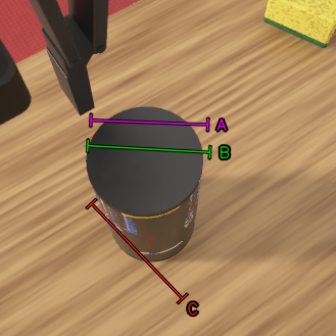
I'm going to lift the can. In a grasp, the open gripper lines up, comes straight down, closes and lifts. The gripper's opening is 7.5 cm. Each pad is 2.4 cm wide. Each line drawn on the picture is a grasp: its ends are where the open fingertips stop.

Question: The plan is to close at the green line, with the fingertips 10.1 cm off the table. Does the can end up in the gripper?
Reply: Yes.
